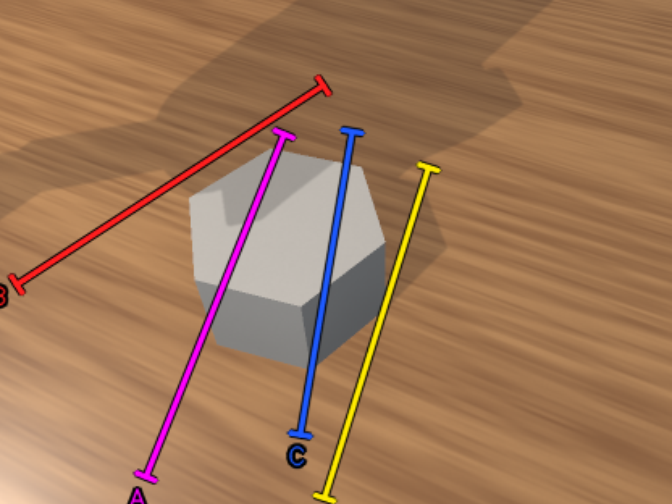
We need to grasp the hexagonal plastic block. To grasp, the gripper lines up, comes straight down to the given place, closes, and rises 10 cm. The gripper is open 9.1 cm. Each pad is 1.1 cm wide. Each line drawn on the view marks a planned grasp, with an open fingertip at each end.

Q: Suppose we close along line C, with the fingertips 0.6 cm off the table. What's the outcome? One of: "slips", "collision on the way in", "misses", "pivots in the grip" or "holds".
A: holds
